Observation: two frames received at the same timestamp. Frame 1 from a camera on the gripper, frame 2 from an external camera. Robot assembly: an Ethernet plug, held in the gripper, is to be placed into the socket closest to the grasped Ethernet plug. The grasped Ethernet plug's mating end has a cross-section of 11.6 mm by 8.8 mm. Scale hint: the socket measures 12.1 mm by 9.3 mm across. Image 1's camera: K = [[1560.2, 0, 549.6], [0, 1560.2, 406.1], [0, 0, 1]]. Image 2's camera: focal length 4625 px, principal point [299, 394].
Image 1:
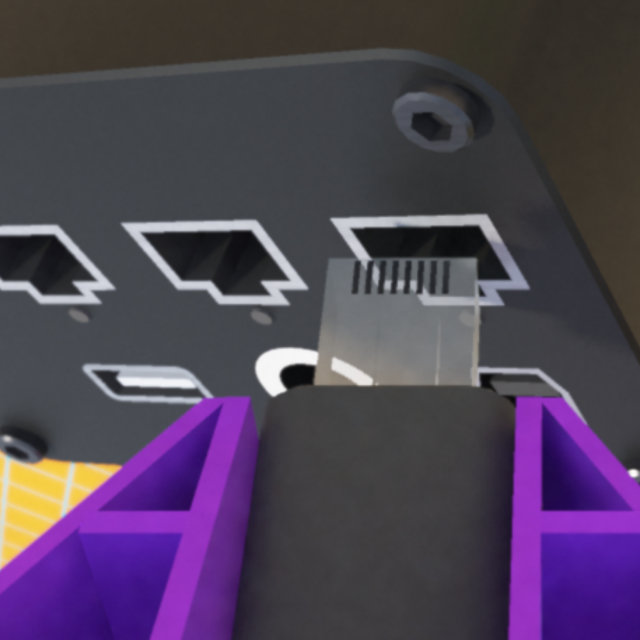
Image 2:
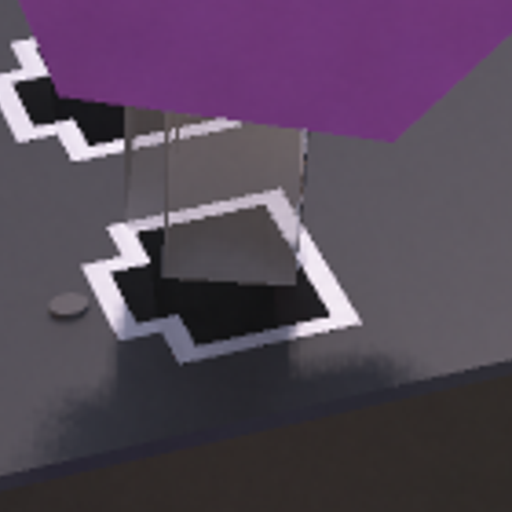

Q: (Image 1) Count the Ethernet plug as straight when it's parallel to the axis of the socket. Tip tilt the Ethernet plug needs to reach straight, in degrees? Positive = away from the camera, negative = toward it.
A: -11°
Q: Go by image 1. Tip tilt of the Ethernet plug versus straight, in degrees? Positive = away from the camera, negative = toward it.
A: +11°
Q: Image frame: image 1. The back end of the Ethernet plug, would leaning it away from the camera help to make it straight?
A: Yes
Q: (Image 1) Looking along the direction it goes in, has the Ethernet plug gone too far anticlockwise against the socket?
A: No
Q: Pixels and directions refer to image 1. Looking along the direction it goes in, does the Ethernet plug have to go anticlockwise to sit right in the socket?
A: Yes
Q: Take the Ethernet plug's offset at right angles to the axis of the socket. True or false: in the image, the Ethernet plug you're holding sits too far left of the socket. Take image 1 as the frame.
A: True
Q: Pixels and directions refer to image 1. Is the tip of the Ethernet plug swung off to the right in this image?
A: No.
